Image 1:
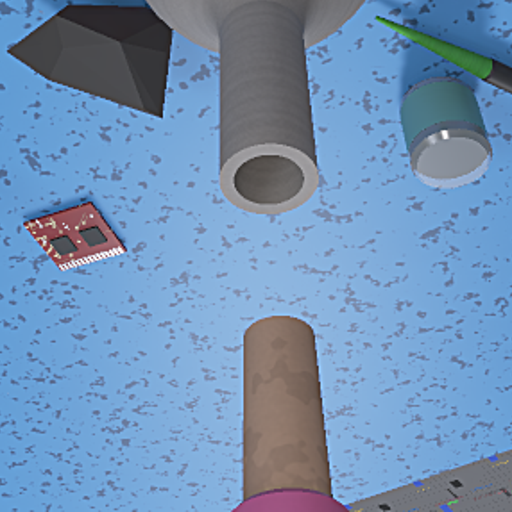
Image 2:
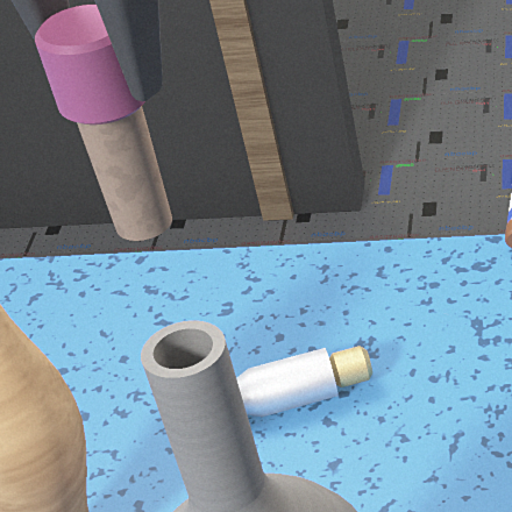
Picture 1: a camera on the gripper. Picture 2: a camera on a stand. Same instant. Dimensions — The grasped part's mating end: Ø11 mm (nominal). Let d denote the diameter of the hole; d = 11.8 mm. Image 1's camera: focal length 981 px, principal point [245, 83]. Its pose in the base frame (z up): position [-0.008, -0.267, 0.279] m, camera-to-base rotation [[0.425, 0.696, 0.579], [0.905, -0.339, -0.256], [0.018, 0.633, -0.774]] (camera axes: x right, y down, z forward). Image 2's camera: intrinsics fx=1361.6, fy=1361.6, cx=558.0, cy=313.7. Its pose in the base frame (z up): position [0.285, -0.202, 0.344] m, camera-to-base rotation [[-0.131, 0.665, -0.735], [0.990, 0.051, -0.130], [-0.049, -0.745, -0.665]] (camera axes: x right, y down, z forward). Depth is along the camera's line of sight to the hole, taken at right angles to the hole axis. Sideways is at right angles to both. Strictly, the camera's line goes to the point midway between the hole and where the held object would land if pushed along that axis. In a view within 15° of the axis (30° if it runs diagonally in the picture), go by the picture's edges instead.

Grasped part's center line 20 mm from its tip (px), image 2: [115, 132]
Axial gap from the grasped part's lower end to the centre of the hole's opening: 31.7 mm
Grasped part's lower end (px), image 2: [144, 223]
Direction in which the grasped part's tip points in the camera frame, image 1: [-0.02, -0.63, 0.77]
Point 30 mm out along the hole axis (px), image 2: [145, 230]
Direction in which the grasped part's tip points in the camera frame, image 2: [0.05, 0.75, 0.66]
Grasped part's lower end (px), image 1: [279, 337]
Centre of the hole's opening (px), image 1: [268, 180]
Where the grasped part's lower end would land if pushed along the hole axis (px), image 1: [270, 180]
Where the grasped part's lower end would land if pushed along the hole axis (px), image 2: [184, 349]
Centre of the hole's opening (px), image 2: [183, 348]
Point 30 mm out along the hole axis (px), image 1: [276, 327]
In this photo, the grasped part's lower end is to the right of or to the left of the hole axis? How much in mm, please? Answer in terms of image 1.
0.3 mm right
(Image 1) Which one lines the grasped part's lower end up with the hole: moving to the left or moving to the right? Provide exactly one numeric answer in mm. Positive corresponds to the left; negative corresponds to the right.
+0.3
